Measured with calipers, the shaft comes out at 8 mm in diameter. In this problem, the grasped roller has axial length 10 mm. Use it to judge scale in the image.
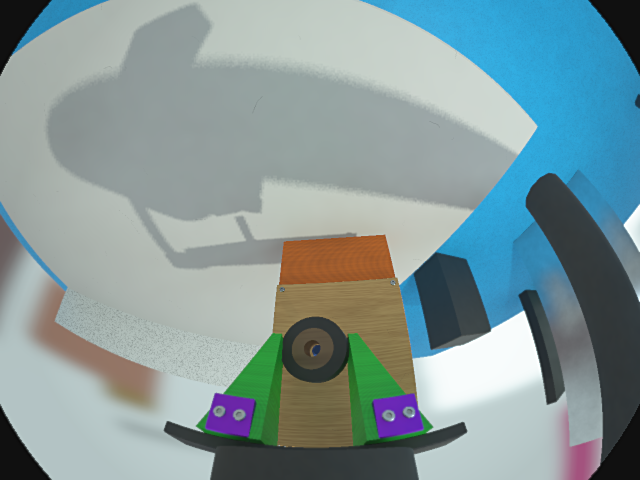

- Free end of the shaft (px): (318, 350)
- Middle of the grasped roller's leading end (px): (317, 351)
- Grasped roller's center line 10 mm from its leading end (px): (312, 348)
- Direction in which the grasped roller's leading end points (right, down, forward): [0.29, 0.62, 0.73]
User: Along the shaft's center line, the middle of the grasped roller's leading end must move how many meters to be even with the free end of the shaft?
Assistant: Unclear from nearly end-on: probably 0.0040 to 0.0190 m. A side view would settle it.
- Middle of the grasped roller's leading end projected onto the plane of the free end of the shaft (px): (318, 353)
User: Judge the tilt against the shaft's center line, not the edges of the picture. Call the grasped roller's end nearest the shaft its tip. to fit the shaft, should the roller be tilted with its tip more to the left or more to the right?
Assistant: left
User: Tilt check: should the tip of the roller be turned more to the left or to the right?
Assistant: left
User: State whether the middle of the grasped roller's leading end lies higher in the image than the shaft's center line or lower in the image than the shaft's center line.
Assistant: Lower
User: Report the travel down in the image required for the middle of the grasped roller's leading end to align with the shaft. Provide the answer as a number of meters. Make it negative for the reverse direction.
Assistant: -0.0022
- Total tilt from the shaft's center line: 11.6°
